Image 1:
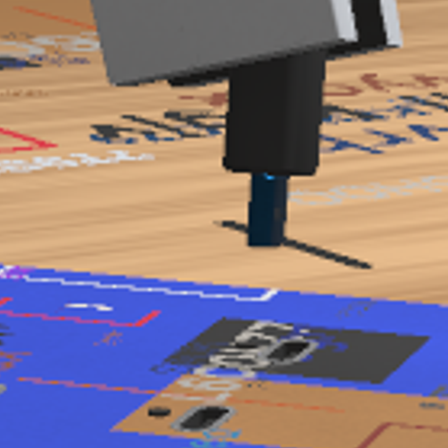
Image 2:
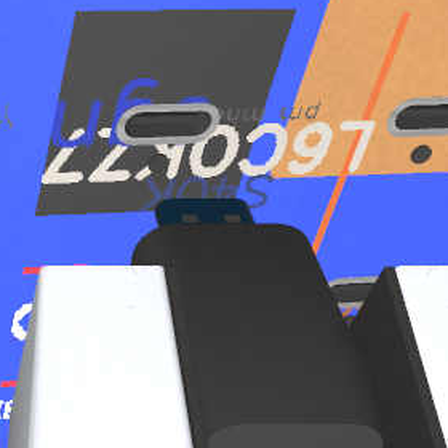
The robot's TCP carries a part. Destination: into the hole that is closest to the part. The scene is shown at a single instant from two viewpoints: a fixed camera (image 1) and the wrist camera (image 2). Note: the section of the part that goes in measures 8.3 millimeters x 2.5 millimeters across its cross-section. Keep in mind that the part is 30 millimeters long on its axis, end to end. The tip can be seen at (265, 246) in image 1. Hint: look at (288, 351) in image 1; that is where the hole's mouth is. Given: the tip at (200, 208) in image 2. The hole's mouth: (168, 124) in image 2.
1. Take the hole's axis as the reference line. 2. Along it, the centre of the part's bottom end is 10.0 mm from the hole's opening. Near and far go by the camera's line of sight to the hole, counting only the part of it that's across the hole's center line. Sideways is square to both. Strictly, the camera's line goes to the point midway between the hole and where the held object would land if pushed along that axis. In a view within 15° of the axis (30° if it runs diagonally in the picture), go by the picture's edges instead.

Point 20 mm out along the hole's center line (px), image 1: (294, 145)
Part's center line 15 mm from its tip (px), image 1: (276, 88)
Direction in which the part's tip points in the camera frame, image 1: [-0.08, 0.99, 0.12]
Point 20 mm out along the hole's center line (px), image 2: (253, 253)
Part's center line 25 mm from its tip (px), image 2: (270, 403)
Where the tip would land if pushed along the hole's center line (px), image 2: (161, 147)
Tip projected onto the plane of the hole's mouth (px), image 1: (262, 348)
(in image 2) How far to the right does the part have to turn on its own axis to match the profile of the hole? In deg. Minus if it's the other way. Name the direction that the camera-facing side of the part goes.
4.0
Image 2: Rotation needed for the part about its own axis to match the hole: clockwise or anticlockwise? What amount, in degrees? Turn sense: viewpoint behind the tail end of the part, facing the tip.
Clockwise, 4.0°
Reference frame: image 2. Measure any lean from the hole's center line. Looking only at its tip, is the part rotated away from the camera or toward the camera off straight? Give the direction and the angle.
Away from the camera, 6.2°
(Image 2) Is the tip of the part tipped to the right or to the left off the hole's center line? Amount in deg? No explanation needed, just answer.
Right, 7.4°
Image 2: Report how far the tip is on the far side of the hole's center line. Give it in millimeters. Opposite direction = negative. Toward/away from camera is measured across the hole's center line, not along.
2.0
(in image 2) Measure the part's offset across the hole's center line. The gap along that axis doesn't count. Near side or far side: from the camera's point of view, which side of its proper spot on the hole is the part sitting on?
Far side
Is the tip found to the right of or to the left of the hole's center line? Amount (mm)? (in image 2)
Left, 1.6 mm
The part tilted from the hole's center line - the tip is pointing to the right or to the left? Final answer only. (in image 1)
Left
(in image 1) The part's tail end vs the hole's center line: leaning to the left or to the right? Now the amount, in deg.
Right, 2.6°
